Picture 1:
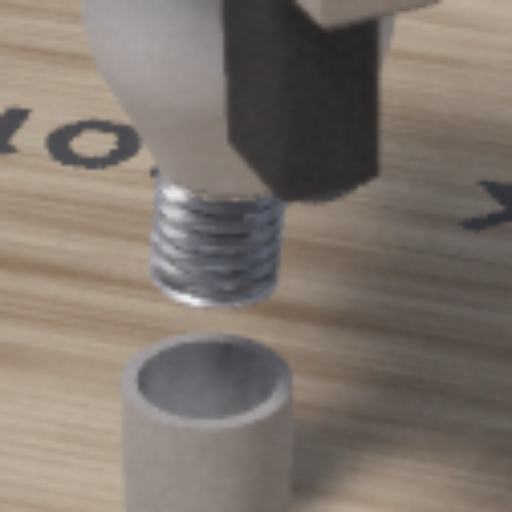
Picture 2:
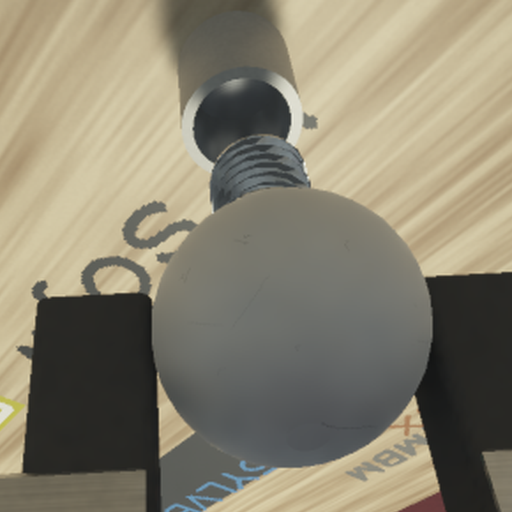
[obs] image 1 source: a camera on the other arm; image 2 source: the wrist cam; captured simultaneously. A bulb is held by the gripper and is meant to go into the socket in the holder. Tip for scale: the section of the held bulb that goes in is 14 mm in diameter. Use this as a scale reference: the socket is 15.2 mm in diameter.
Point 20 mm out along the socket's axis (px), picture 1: [206, 221]
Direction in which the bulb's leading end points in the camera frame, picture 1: [-0.12, 0.83, 0.54]
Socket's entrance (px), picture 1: [207, 379]
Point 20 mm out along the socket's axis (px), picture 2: [254, 210]
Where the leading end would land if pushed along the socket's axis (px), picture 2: [248, 124]
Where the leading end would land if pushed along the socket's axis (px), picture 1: [213, 383]
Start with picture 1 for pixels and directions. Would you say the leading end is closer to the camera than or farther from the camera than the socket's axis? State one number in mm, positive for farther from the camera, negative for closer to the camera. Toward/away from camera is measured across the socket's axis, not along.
-0.8
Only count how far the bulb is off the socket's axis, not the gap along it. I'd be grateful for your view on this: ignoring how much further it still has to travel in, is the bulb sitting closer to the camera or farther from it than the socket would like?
closer
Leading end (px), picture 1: [212, 279]
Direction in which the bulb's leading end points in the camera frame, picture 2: [-0.04, -0.77, 0.64]
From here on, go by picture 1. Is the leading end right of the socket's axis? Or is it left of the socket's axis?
Right
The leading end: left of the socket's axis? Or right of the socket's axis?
Right
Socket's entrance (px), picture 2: [242, 126]
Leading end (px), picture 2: [256, 178]
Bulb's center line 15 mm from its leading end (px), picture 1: [224, 153]
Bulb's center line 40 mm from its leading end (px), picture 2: [297, 383]
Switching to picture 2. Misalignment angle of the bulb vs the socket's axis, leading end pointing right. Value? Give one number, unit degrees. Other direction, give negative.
-1
